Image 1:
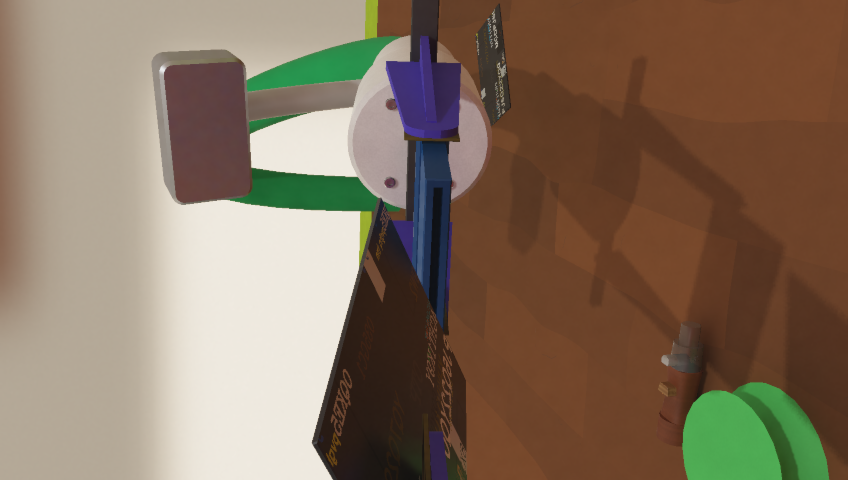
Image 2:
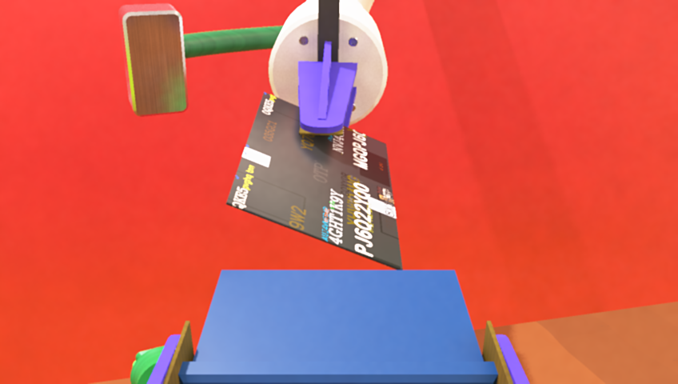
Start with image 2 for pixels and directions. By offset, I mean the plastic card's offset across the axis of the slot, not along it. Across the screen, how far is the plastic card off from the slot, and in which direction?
6.1 mm to the left
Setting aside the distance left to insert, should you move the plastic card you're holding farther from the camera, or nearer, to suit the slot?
Farther
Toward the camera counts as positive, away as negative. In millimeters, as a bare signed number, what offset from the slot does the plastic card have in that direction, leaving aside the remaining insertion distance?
3.0
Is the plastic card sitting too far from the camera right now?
No
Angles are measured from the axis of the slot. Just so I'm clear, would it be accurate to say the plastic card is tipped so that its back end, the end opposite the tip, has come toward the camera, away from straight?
Yes
